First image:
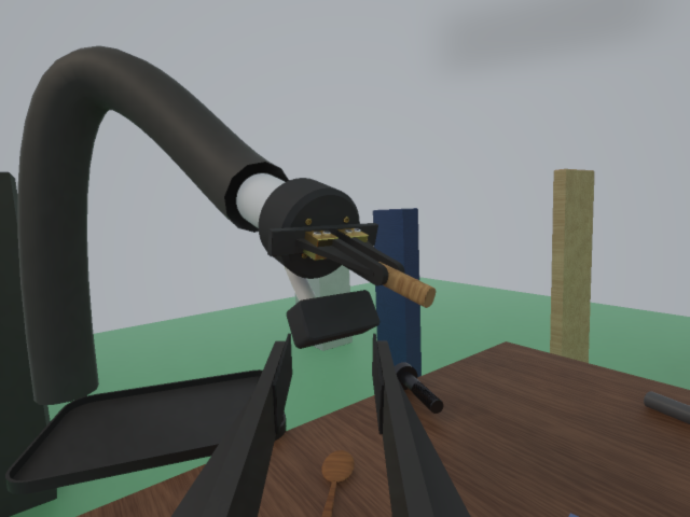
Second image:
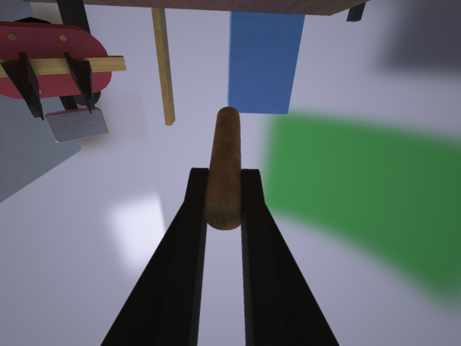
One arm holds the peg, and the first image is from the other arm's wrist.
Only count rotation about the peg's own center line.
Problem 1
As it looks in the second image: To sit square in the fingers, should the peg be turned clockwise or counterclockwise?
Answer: clockwise
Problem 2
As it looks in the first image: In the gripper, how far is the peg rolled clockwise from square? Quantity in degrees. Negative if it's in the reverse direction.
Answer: 8.1
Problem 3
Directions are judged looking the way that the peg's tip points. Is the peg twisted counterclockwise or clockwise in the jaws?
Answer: counterclockwise
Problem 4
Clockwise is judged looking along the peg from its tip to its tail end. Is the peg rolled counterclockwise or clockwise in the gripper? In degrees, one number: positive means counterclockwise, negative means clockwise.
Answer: -8.1
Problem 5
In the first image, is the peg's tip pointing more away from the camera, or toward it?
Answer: toward
